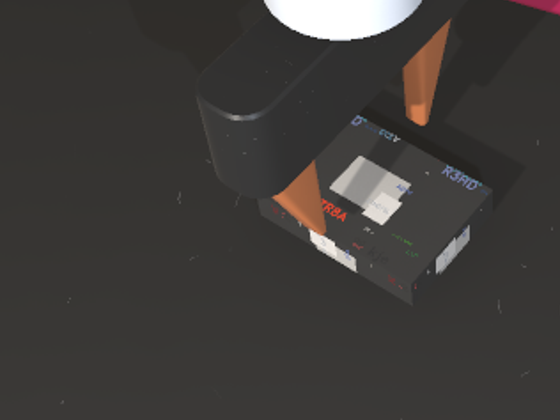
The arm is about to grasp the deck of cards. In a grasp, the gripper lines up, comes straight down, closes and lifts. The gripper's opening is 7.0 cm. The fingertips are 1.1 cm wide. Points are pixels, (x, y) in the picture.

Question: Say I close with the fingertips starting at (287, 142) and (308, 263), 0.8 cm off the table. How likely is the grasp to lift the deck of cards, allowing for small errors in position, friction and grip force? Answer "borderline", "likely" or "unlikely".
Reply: unlikely
